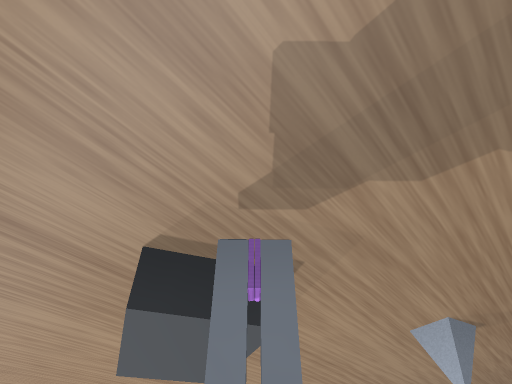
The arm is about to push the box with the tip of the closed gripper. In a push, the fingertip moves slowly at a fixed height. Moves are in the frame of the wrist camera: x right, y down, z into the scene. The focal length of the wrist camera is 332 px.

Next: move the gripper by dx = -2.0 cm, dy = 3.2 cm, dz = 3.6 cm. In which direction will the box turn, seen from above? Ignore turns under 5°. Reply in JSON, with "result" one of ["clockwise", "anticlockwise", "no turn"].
{"result": "no turn"}

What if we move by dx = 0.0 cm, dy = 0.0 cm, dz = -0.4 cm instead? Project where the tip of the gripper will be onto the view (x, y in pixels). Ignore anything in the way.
[254, 247]

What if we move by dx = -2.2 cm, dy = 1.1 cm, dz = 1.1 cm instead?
[200, 267]

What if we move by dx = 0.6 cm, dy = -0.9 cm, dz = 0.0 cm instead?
[271, 221]

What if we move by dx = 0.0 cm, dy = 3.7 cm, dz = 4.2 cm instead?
[254, 306]

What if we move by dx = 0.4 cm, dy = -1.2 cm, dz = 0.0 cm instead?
[264, 211]

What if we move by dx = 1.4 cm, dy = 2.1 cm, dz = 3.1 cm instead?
[284, 280]
